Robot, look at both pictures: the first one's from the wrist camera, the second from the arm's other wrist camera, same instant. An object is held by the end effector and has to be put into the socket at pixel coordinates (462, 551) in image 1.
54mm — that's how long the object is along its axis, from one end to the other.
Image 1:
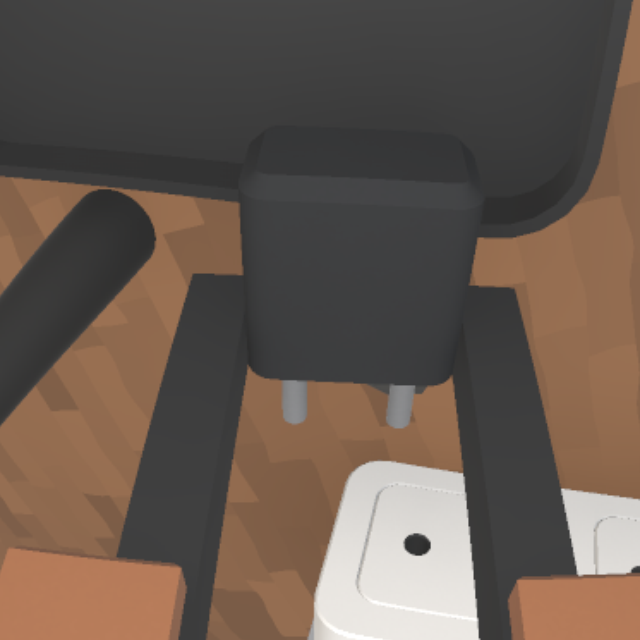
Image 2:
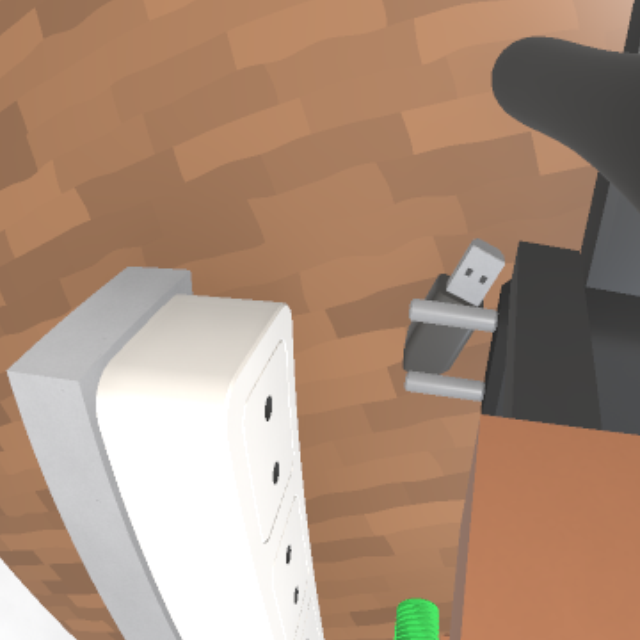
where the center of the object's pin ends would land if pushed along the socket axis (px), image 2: [267, 332]
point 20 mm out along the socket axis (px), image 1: [478, 491]
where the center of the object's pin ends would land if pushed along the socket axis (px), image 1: [340, 519]
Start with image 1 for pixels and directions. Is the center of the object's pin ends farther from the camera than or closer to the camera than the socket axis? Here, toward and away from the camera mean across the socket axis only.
farther
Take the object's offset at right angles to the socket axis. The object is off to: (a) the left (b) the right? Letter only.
a
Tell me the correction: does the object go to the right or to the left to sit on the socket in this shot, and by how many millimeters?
To the right, 26 millimeters
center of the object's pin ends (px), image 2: [407, 346]
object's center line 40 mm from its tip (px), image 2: [598, 374]
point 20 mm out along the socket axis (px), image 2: [356, 451]
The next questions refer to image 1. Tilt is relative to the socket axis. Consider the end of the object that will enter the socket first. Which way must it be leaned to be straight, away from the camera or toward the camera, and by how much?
Toward the camera, 3°
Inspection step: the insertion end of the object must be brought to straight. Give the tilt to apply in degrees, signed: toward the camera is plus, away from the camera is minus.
3°
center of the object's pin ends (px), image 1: [346, 419]
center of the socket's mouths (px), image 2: [272, 441]
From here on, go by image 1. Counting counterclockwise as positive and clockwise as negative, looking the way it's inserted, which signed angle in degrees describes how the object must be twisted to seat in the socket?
-11°
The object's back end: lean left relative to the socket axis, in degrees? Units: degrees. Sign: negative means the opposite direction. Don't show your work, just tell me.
-1
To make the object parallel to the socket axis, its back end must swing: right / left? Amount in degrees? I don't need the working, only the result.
left, 1°
